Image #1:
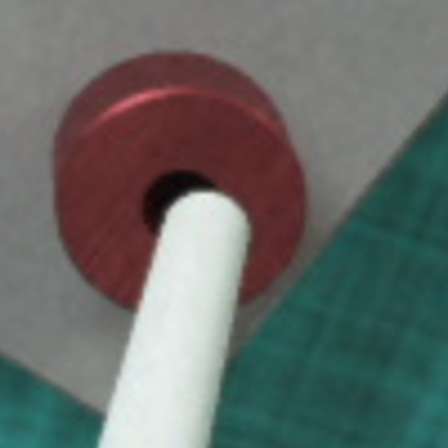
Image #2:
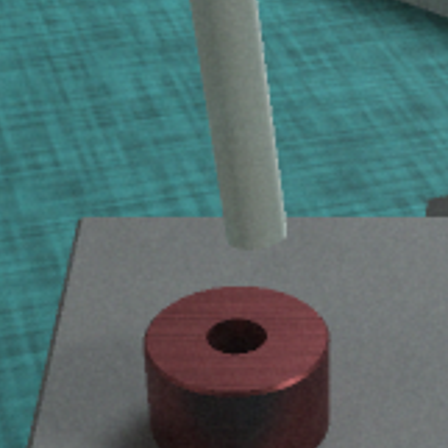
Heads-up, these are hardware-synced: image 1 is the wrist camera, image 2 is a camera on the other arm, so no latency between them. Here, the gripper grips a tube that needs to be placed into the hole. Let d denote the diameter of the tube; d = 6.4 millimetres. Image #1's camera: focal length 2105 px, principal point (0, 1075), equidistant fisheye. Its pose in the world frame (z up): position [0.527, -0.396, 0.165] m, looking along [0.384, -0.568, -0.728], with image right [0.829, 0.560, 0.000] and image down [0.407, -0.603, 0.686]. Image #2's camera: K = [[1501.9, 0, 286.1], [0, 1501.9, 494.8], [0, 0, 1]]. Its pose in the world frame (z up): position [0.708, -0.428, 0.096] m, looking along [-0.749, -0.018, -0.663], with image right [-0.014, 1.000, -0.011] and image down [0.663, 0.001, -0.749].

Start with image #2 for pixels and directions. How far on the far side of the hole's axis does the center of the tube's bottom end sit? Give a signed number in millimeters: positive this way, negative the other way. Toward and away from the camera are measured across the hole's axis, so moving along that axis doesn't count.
0.6

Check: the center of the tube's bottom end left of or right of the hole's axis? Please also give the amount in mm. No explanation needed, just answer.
2.6 mm right

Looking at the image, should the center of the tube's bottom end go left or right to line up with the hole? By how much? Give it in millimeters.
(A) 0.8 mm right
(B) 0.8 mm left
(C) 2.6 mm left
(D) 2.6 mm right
C

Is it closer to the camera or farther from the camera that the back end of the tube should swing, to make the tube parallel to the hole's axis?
Closer

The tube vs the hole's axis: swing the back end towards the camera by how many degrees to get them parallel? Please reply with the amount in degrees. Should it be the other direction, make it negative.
8

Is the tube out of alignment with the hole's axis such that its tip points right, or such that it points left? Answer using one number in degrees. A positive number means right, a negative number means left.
6

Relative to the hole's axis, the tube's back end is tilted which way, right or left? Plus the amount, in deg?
6° left
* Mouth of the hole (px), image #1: (182, 207)
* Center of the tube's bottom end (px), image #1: (206, 231)
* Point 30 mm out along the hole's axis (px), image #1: (214, 352)
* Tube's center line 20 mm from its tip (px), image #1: (181, 335)
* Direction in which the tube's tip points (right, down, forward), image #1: [0.17, -0.69, 0.70]
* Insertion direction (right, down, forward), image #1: [0.00, -0.69, 0.73]
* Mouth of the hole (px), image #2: (236, 336)
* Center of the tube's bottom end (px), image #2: (257, 236)
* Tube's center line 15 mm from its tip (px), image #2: (237, 98)
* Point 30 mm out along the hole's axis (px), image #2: (226, 82)
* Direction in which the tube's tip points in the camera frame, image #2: [0.12, 0.82, 0.55]
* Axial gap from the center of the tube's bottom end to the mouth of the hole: 12.3 mm
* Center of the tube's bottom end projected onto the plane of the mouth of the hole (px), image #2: (259, 332)
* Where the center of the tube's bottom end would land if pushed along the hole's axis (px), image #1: (193, 179)
